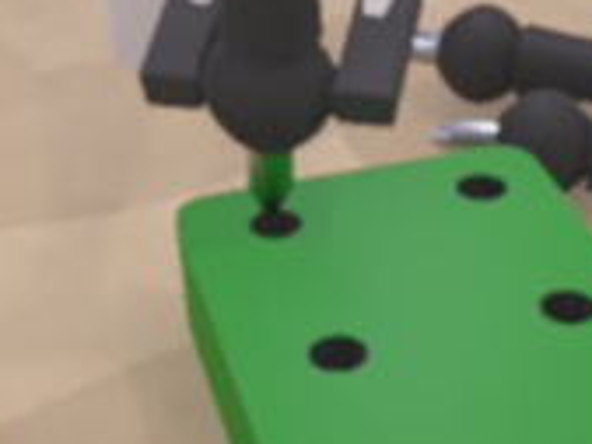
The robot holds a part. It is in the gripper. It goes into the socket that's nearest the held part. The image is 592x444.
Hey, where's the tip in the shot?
[270, 208]
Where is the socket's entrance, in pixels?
[275, 223]
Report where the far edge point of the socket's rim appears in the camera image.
[274, 210]
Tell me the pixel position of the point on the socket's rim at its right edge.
[301, 222]
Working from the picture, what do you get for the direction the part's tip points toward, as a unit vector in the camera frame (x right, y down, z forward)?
[-0.05, 0.74, 0.67]
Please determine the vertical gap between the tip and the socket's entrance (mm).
0.3 mm
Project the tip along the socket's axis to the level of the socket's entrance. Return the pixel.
[270, 209]
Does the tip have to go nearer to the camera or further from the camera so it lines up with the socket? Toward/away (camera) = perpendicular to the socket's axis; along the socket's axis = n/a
Nearer
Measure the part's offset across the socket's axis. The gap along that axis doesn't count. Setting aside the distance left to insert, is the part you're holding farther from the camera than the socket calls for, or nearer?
Farther
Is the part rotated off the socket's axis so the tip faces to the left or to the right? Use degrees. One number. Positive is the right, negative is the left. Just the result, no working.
-4
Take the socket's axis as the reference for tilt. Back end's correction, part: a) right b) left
b
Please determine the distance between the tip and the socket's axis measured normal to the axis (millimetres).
4.7 mm
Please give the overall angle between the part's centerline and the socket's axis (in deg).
4°
